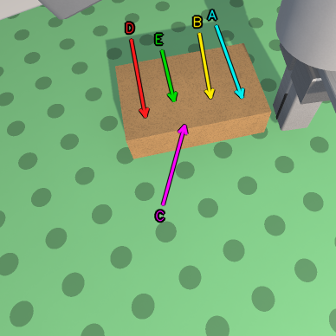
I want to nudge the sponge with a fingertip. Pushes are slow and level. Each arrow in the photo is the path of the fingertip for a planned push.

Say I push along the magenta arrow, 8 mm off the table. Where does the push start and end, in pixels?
From [163, 204] to [184, 125]

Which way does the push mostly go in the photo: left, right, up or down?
up

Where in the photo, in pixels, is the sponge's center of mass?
[190, 99]

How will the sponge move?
It slides along with almost no turn.
